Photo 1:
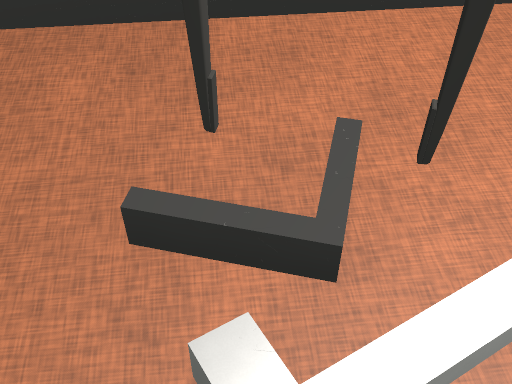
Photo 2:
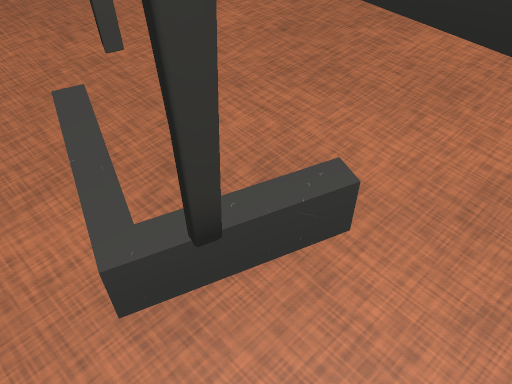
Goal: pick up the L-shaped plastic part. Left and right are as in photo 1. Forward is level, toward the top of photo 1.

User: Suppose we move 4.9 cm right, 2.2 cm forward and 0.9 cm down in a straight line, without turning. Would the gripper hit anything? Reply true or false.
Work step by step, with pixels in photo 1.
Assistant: Path of the gripper's tip: [314, 143] to [404, 129]
Height above the table: 6.7 cm to 5.8 cm
Nothing is in the way.
Answer: false
